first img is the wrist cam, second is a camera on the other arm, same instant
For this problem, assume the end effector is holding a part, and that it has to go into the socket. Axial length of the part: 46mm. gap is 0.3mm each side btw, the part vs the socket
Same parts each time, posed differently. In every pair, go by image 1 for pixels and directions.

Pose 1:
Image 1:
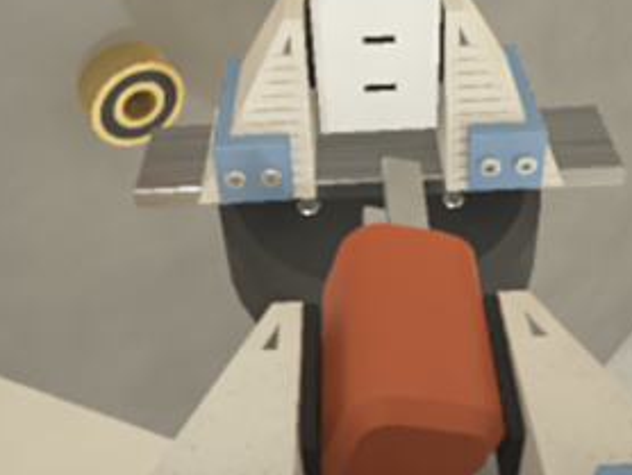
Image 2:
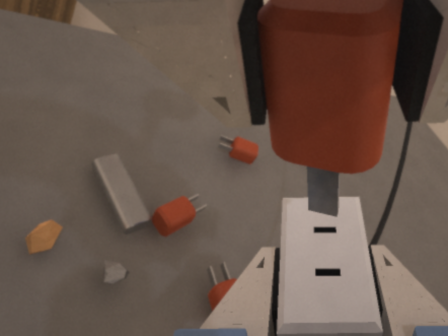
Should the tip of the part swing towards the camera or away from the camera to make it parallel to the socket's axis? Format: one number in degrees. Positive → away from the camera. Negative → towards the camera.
-1
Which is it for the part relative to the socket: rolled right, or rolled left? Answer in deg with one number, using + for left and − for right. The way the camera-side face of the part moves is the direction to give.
-17
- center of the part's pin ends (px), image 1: (390, 186)
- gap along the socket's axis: 30.1 mm

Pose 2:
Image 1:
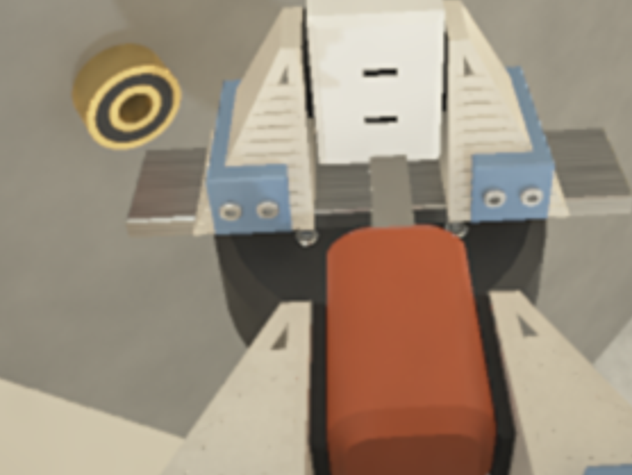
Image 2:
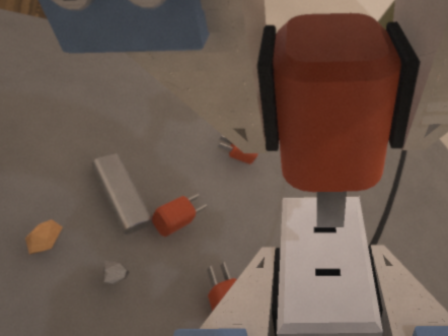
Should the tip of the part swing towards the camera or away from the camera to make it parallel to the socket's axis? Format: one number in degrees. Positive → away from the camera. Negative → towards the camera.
0
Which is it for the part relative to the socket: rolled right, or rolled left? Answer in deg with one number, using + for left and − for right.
0
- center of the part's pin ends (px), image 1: (388, 182)
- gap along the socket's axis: 21.4 mm
